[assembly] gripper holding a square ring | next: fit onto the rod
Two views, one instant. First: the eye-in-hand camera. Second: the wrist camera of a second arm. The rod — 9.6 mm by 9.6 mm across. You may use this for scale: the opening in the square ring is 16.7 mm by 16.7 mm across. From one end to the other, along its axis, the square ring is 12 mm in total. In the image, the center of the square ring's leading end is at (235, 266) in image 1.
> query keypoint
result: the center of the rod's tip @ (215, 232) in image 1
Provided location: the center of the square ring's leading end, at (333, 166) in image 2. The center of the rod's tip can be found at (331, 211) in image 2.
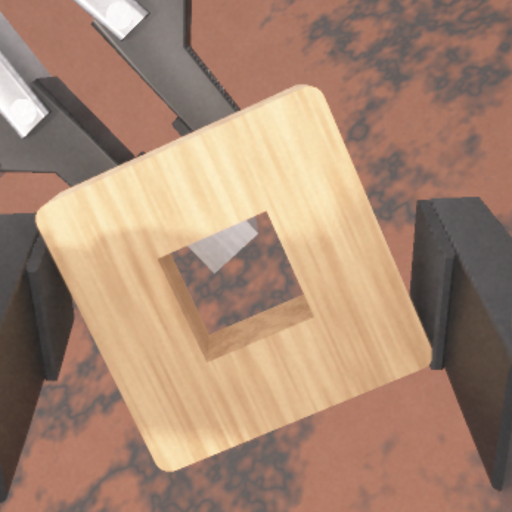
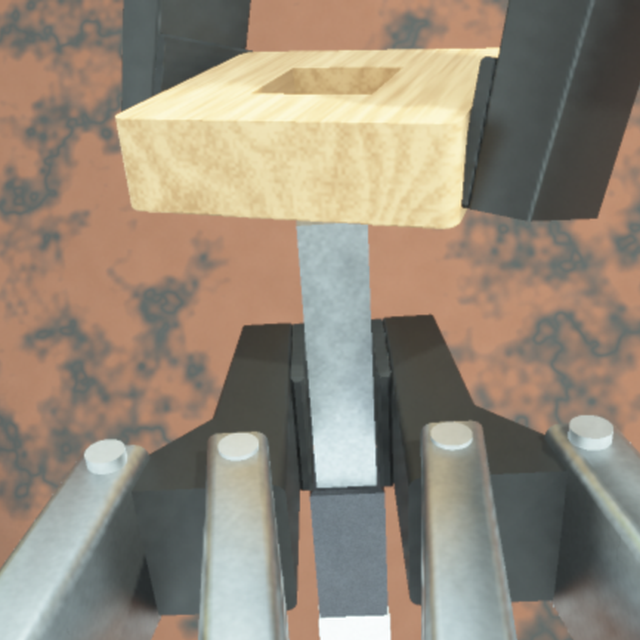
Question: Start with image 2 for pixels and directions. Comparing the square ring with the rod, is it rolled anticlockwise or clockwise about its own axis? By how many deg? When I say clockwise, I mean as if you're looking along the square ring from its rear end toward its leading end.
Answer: 19 degrees clockwise
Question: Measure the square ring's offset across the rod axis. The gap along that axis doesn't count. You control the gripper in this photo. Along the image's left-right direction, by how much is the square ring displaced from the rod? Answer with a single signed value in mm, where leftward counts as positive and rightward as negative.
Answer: -0.7 mm
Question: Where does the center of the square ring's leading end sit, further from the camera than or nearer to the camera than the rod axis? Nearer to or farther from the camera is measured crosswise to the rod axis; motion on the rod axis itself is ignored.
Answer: further
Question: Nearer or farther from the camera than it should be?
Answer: farther
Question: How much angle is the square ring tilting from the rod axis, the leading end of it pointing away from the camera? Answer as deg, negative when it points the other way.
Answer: 0
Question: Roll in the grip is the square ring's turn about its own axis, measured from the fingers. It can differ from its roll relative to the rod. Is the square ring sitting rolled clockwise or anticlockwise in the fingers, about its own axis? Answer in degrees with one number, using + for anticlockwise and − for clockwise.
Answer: +22
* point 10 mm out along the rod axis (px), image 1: (214, 246)
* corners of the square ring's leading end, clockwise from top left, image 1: (49, 197), (309, 79), (418, 334), (168, 438)
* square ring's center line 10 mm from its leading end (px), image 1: (236, 284)
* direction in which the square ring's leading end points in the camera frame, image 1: [0.03, -0.18, 0.98]
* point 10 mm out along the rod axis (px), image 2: (327, 140)
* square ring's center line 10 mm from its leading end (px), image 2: (330, 95)
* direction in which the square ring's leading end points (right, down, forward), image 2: [0.07, 0.87, 0.49]
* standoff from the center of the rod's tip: 4.7 mm
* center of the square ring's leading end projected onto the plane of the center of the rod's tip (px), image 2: (335, 198)
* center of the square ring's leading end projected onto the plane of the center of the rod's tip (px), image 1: (235, 259)
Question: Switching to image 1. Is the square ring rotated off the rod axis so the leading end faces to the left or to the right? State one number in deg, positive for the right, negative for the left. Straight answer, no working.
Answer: 0
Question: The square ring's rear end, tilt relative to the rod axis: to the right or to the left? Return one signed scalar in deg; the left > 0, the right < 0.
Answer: 0
